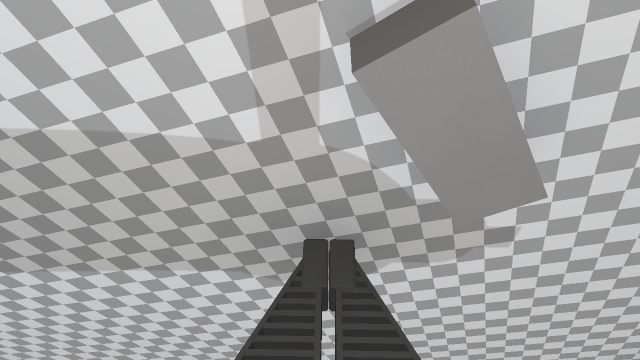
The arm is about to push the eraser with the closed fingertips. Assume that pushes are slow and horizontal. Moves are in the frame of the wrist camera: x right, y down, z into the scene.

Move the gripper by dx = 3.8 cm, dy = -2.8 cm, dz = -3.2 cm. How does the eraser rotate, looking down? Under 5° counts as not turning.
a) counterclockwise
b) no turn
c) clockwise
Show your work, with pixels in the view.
The push goes from [328, 253] to [478, 170].
In the view, it goes mostly right.
The center of mass is at [458, 125].
The push's line passes below the center of mass.
Pushing right, below the center of mass, turns it counterclockwise.
Answer: a

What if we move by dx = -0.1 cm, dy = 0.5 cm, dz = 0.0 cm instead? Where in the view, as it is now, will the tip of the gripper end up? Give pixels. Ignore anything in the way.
[326, 267]
